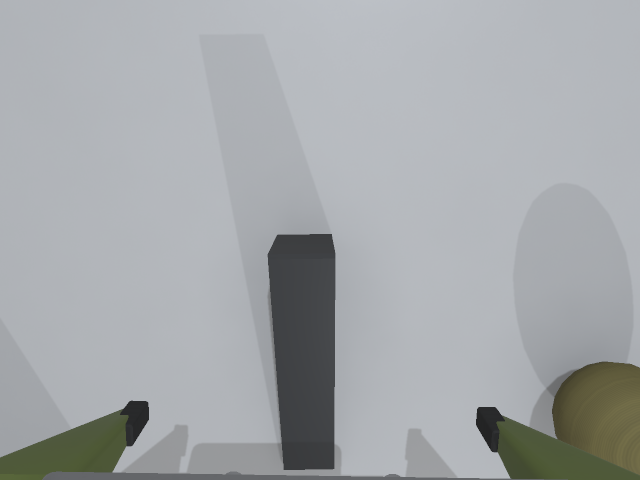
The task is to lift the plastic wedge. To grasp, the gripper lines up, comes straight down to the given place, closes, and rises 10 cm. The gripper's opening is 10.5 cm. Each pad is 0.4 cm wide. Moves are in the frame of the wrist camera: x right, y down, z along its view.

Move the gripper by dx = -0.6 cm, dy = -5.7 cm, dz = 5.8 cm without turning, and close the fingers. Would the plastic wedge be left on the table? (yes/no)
no

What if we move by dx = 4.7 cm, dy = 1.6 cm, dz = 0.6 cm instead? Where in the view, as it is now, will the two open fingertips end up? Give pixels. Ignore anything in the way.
(297, 451) and (611, 456)

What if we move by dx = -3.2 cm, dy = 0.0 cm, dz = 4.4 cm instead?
(110, 372) and (365, 376)

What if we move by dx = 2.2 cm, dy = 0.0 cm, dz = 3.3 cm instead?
(235, 380) and (504, 385)

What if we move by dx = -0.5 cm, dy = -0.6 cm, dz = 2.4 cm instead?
(158, 371) and (442, 377)

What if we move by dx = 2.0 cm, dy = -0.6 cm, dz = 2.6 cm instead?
(227, 370) and (506, 375)

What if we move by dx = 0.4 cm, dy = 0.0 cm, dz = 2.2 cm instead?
(180, 389) and (467, 394)

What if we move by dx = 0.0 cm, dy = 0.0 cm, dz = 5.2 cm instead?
(192, 367) and (436, 371)
